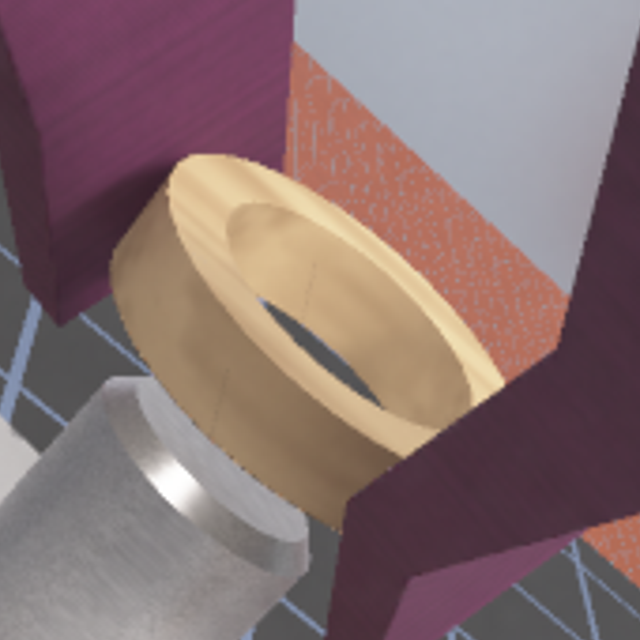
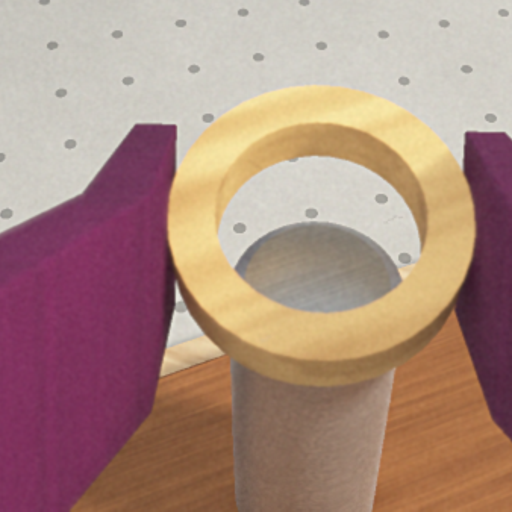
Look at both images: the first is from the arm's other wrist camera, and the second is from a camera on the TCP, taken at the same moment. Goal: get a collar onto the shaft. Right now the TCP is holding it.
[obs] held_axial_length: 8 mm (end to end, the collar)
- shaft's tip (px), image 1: [224, 459]
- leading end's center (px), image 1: [291, 389]
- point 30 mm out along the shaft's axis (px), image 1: [480, 179]
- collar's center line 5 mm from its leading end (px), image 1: [328, 343]
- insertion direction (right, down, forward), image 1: [-0.66, 0.62, 0.42]
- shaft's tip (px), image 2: [317, 285]
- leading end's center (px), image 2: [318, 244]
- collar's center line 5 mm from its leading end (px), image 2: [320, 225]
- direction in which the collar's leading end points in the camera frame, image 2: [-0.02, 0.57, 0.82]
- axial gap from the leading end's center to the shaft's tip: 7.9 mm
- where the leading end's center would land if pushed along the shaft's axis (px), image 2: [316, 280]
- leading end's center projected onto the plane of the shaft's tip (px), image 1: [227, 458]

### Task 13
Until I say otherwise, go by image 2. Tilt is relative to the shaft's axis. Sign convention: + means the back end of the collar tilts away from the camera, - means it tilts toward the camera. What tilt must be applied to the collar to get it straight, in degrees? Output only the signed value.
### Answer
+8.2

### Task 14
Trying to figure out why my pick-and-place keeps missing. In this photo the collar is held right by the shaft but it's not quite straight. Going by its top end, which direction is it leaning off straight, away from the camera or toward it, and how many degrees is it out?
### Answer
Toward the camera, 8.2°

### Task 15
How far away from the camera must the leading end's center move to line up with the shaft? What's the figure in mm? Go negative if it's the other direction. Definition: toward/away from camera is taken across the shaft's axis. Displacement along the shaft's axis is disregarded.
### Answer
-0.7

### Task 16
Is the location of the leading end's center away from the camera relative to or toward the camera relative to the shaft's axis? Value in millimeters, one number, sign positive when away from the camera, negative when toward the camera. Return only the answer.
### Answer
0.7

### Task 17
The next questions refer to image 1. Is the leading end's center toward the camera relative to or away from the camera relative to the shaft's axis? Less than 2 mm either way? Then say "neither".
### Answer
neither

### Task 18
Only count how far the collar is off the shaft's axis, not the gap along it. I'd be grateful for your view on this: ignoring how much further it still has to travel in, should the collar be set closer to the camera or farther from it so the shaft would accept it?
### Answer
closer

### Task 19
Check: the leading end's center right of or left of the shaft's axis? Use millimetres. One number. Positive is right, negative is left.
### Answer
0.2
